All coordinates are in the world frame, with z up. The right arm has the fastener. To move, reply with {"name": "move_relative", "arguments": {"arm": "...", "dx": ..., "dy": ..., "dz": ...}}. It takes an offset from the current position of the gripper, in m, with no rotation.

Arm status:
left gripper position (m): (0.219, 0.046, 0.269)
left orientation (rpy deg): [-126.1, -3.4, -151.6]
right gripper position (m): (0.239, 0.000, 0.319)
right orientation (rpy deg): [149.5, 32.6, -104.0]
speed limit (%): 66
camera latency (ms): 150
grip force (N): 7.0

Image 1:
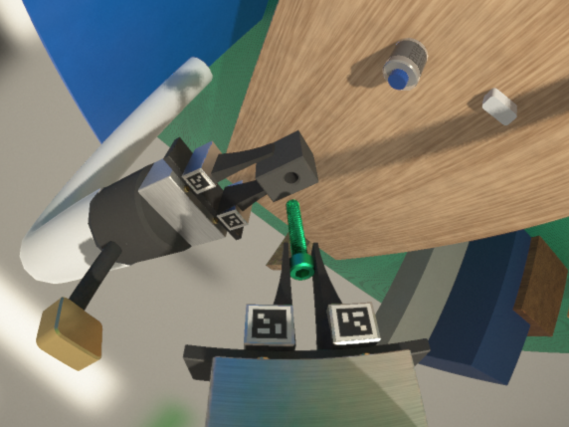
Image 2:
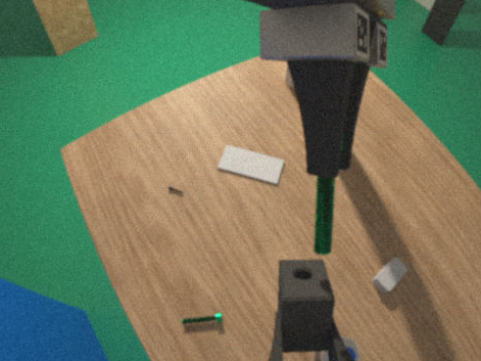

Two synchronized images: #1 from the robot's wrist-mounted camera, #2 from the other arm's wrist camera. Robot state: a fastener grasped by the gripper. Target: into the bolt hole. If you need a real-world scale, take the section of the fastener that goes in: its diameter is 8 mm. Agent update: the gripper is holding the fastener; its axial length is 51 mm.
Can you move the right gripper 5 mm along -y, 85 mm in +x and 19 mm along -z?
{"name": "move_relative", "arguments": {"arm": "right", "dx": 0.085, "dy": -0.005, "dz": -0.019}}
